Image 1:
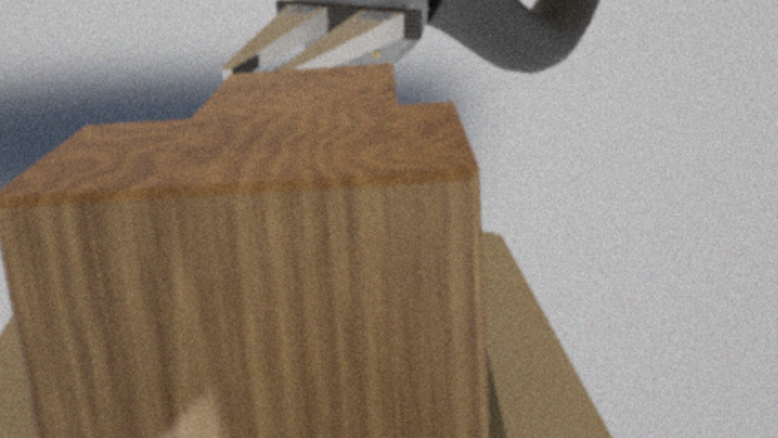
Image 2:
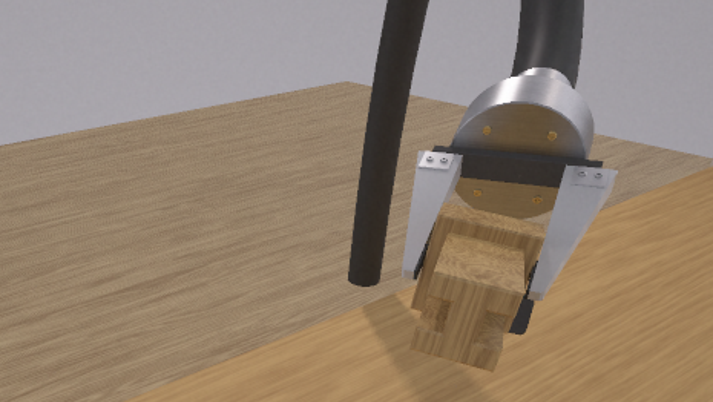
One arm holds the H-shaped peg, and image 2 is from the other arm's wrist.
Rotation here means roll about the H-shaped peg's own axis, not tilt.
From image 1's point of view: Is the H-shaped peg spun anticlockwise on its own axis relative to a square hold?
yes

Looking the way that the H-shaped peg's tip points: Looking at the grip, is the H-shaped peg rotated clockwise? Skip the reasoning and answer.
no

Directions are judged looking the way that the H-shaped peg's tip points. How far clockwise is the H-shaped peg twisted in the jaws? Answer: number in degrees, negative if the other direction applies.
-6

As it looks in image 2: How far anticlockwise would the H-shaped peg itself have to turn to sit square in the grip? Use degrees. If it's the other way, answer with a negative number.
6

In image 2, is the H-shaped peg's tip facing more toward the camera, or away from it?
toward
